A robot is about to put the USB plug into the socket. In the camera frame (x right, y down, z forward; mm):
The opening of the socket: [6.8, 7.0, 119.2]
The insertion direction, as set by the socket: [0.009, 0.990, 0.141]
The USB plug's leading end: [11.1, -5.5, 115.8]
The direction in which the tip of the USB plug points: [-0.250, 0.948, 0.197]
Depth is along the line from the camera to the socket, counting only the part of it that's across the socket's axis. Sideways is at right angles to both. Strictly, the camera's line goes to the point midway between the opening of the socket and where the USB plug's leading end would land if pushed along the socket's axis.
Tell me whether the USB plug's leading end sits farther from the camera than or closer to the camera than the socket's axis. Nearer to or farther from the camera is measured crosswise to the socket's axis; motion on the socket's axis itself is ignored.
closer
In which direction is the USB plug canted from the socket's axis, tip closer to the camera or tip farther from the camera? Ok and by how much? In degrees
farther, 2 degrees
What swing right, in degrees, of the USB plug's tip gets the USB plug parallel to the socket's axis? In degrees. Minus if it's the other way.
15
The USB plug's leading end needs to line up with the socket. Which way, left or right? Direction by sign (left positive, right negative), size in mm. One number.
4
